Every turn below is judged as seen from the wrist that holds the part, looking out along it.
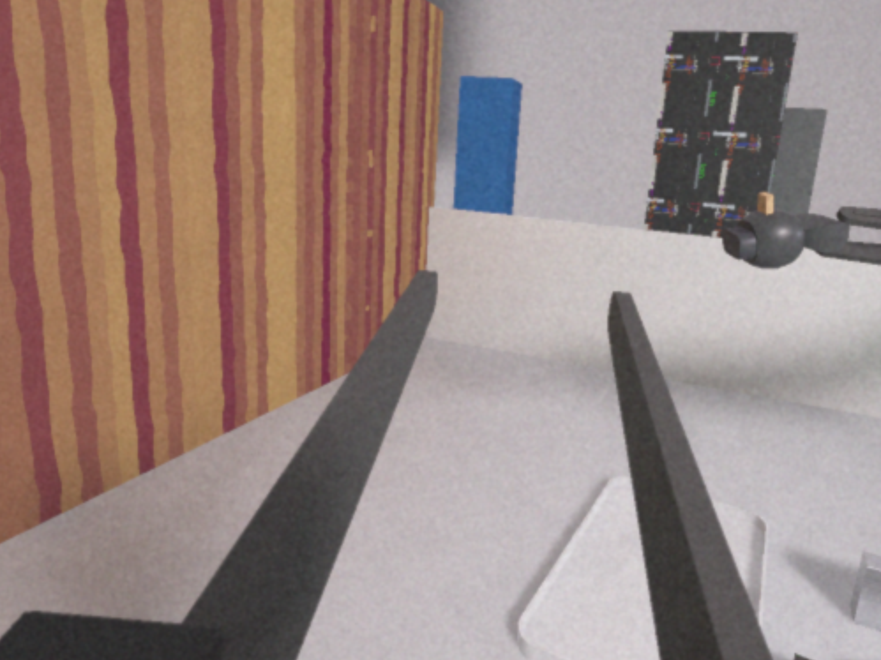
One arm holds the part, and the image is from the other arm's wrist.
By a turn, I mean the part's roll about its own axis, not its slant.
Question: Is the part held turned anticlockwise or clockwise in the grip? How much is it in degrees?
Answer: clockwise, 29.8°
